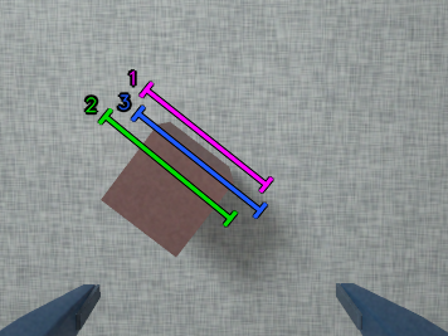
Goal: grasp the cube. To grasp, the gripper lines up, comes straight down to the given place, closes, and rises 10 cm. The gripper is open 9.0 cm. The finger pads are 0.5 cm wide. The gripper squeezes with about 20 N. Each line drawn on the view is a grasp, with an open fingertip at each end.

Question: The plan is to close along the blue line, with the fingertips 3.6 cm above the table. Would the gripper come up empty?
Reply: No
